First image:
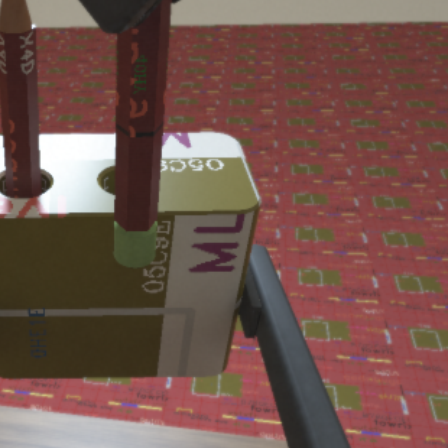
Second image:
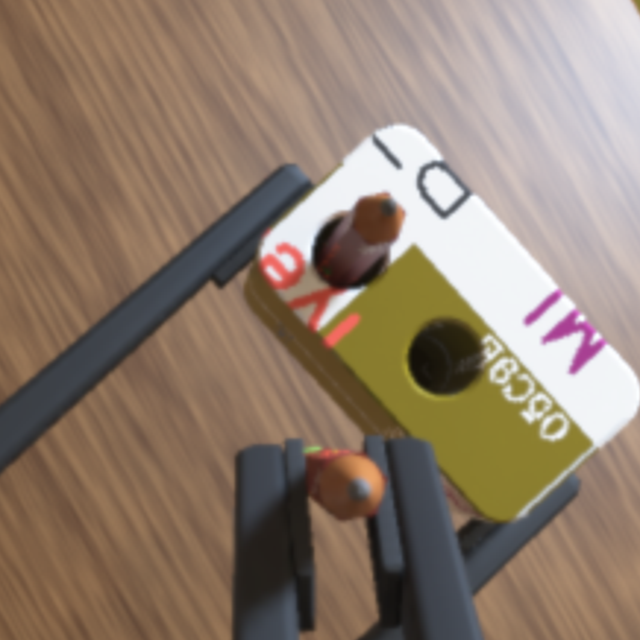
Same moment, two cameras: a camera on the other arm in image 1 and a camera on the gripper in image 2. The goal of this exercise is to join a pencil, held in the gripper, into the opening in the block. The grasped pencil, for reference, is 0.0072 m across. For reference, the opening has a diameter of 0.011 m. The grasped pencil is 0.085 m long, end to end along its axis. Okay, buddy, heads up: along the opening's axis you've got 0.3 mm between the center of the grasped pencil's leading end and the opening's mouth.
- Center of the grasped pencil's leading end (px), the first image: (134, 258)
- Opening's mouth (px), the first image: (127, 180)
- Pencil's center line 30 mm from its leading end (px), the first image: (140, 102)
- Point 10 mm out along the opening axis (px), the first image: (130, 135)
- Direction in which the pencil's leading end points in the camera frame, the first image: [0.05, 0.74, 0.67]
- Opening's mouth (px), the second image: (444, 359)
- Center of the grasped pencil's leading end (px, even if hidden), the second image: (313, 471)
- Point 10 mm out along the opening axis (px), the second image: (457, 354)
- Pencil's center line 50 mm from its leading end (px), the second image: (335, 480)
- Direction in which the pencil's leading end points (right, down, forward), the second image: [0.01, -0.06, 1.00]
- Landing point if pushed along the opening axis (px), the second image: (313, 471)
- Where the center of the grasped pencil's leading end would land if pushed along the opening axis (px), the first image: (134, 259)

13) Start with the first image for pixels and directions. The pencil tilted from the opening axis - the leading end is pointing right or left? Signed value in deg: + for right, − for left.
1

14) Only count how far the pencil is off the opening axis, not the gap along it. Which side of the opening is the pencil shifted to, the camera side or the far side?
The camera side, 25.3 mm.

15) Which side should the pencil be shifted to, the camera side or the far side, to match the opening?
The far side, 25.3 mm.

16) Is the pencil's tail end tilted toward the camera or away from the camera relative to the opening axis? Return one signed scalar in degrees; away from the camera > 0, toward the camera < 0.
-2

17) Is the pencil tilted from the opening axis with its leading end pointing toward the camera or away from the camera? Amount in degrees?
Away, 2 degrees

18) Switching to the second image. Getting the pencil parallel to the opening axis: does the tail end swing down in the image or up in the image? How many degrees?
0 degrees
